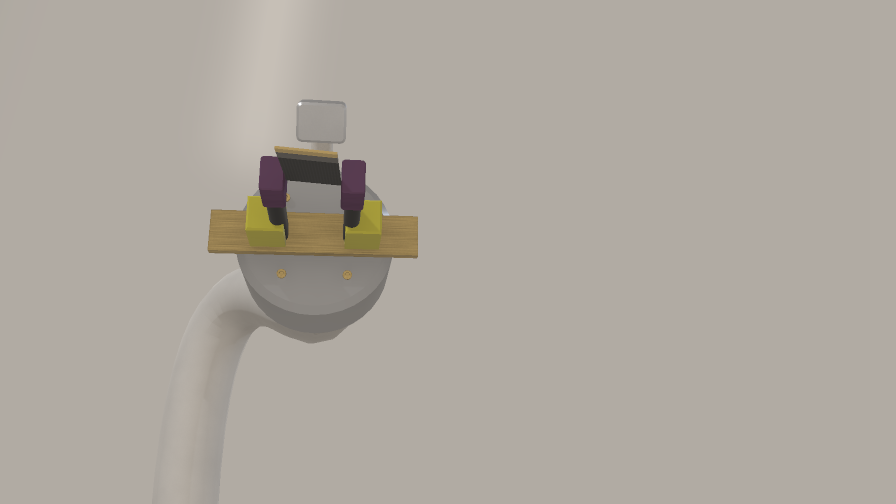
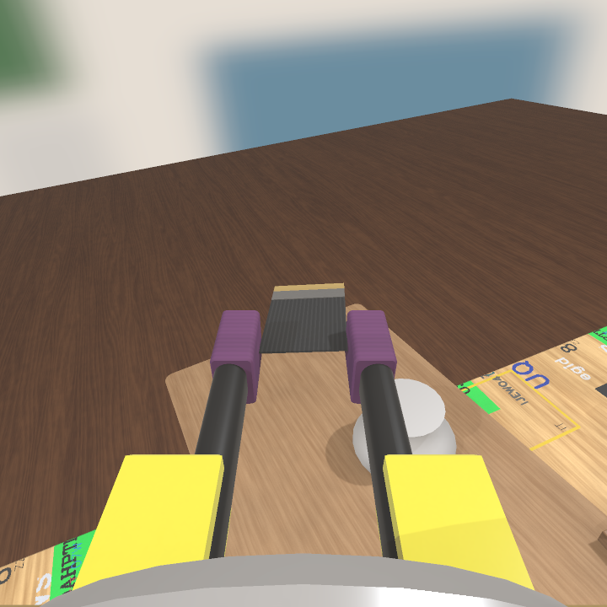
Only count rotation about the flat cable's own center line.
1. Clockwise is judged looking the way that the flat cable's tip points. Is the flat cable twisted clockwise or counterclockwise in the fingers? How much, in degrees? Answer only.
counterclockwise, 5°

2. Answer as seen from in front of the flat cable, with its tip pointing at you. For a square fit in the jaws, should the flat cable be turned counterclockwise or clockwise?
counterclockwise

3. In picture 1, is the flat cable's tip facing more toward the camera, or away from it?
toward
